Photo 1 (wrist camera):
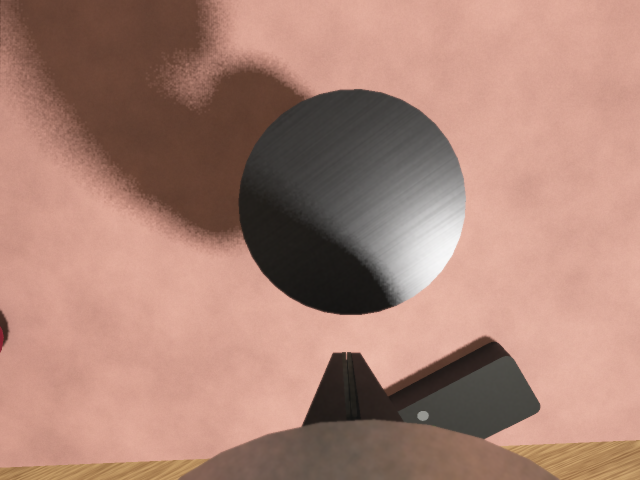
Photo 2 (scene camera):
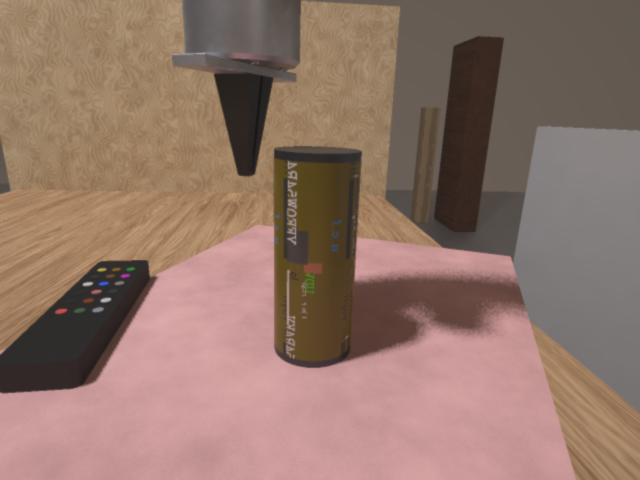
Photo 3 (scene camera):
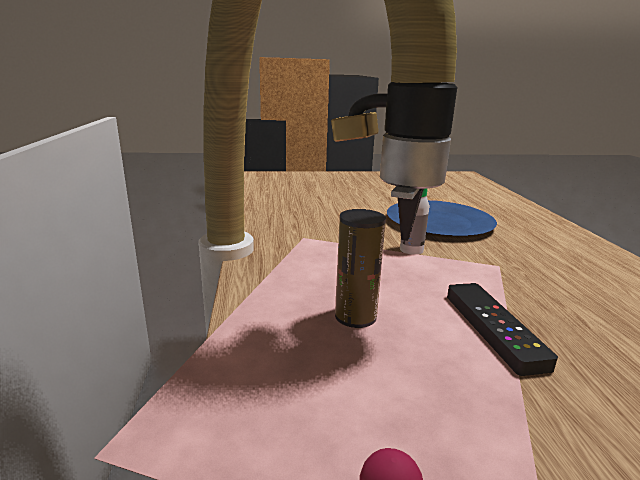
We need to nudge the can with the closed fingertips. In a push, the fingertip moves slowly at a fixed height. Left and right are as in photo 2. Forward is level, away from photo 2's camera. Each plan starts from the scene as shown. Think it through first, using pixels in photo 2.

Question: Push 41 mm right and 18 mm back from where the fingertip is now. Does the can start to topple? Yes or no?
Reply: Center of mass: (314, 254)
Path: (246, 175) to (307, 181)
The push is 114 mm up, and the edge of the base is 26 mm past the center of mass.
Tipping takes table friction over about 0.2, and most tables have more.
Answer: Yes

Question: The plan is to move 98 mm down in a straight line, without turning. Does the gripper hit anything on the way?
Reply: Path of the gripper's tip: (246, 175) to (249, 309)
Height above the table: 114 mm to 16 mm
After 49 mm, the body of the gripper hits the can at (292, 147).
Answer: Yes.
